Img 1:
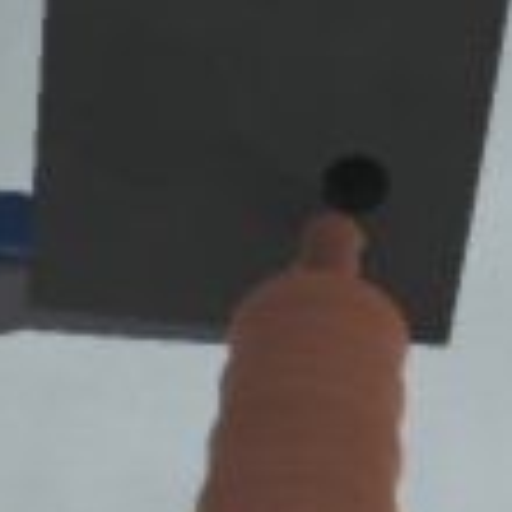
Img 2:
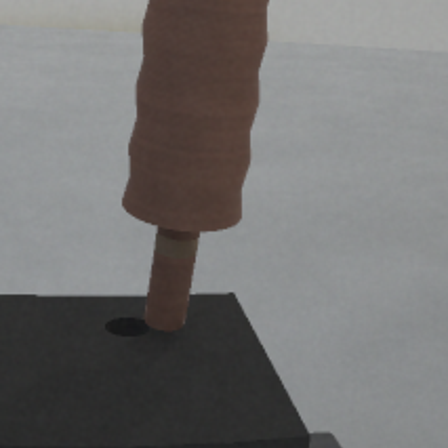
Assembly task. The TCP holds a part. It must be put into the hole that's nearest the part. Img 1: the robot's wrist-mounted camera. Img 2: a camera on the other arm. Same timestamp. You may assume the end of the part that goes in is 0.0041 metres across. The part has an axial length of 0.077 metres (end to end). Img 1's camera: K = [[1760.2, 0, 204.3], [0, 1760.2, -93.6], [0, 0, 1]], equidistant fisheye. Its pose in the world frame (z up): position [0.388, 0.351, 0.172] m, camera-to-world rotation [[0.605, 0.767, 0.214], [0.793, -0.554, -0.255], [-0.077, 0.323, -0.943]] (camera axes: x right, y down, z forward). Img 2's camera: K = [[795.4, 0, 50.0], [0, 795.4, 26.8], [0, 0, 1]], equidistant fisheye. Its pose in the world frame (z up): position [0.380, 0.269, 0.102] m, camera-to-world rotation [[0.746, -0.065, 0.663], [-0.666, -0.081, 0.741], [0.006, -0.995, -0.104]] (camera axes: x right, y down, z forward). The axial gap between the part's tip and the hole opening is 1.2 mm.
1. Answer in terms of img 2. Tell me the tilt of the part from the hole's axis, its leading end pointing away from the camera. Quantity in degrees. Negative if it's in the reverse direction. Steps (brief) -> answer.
If it were straight, the part would be seen about 66° from end-on
It's seen about 62° from end-on
Its back end leans 66 - 62 = 4° closer to the camera, so its leading end points farther from the camera
Answer: 4
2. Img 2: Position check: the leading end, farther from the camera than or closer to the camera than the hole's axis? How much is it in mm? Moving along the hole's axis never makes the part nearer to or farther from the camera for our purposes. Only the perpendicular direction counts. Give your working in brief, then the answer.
Img 2: leading end at (164, 321), hole at (128, 326)
Img 1: leading end at (330, 235), hole at (355, 185)
Let g be the gap along the axis, d the offset away from img 2's camera, and s the offset to the right in img 2
s ≈ 3.6 mm
In img 2 it looks 0.6 mm out along the axis: 0.91 g + 0.42 d - 0.01 s = 0.6
In img 1 it looks -2.0 mm across the axis (right is positive): 0.95 d - 0.32 s = -2.0
Solving: g = 1.1 mm, d = -0.9 mm
Answer: 0.9 mm closer
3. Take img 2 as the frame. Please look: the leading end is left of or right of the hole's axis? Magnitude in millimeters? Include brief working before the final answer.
Leading end at (164, 321), hole at (128, 326)
Gap along the axis ≈ 1.2 mm
Pushed straight in, it lands at (163, 331)
Its miss has a component of 35.6 px right
Scale that way ≈ 9.99 px/mm
Offset = 35.6 / 9.99 = 3.6 mm
Answer: 3.6 mm right
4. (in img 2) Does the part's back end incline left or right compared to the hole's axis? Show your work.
Leading end at (164, 321)
20 mm back along its center line: (192, 129)
If it were straight, that would be at (172, 124)
The difference has a component of 20.2 px right
At about 10.77 px/mm, that's 20.2 / 10.77 = 1.9 mm
Its back end leans asin(1.9 / 20) = 5° that way, so its leading end points left
Answer: right
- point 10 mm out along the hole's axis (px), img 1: (362, 259)
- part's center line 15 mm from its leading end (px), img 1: (315, 370)
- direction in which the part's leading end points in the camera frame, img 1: [0.12, -0.40, 0.91]
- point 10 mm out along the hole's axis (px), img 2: (131, 234)
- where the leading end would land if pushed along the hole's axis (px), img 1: (330, 227)
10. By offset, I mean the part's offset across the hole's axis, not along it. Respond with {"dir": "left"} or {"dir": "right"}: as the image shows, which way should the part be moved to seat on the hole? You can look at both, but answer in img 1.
{"dir": "right"}
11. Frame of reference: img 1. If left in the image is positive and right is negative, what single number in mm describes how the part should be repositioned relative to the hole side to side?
-2.0 mm
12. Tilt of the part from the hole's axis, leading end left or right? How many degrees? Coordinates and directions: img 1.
6° right
